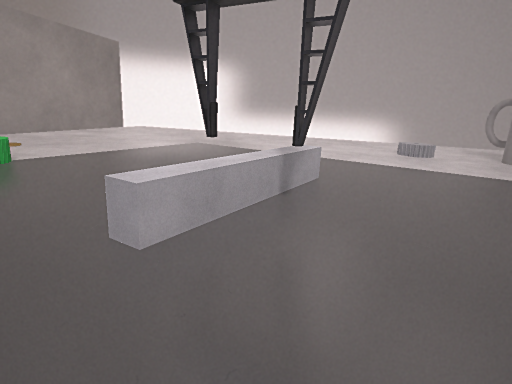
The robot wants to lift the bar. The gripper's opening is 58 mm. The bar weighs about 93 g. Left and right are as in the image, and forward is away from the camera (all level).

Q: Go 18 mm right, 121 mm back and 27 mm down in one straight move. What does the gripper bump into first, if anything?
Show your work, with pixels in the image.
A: Path of the gripper's tip: (251, 141) to (305, 281)
Height above the table: 36 mm to 9 mm
After 43 mm, a finger hits the bar at (211, 161).
Answer: The bar
